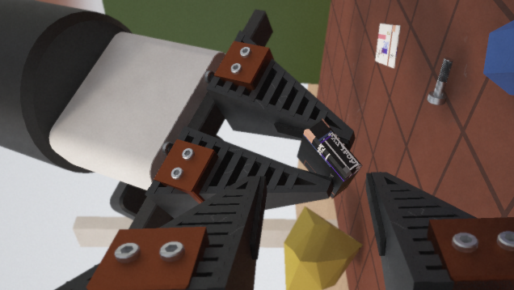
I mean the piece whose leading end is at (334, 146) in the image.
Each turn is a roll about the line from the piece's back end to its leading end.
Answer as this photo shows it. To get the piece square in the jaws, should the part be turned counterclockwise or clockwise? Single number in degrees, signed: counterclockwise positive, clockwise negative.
+27
